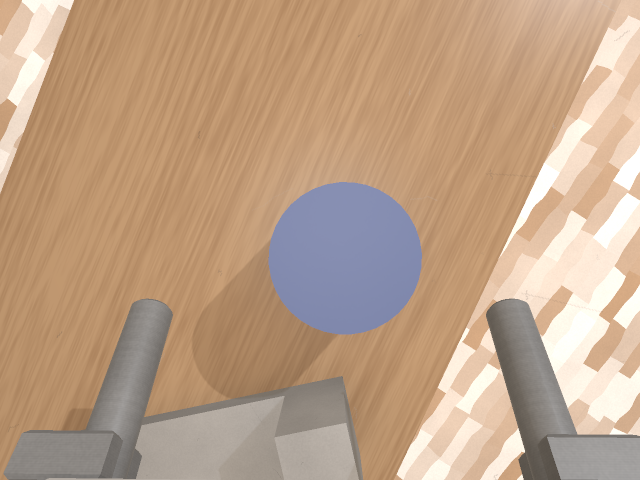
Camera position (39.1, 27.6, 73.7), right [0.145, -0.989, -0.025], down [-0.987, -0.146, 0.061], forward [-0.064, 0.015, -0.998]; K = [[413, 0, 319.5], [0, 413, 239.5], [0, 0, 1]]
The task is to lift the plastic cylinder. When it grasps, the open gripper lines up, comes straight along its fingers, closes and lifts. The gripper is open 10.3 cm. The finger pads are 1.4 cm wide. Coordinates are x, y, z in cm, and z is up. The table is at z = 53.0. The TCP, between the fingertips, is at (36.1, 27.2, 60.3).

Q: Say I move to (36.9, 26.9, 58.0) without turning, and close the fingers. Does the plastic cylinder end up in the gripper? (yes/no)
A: yes

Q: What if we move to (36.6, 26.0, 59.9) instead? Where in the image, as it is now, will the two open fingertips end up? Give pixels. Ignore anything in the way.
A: (213, 295) and (521, 295)

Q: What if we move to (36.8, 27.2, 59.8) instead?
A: (180, 284) and (484, 283)

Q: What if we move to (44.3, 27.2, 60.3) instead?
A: (204, 56) and (531, 51)

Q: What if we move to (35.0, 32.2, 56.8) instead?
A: (82, 296) and (329, 296)

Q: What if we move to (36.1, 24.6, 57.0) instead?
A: (265, 299) and (519, 299)

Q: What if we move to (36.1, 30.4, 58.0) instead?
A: (113, 282) and (380, 282)
